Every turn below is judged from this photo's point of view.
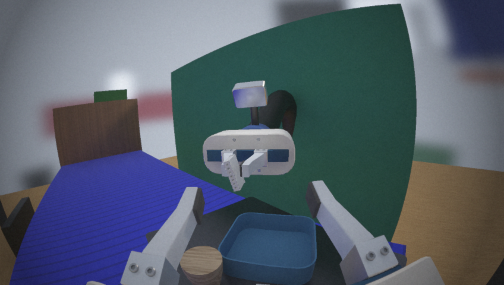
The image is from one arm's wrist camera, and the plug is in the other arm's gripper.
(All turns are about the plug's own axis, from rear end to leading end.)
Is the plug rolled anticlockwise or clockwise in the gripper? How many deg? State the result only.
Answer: 17° anticlockwise
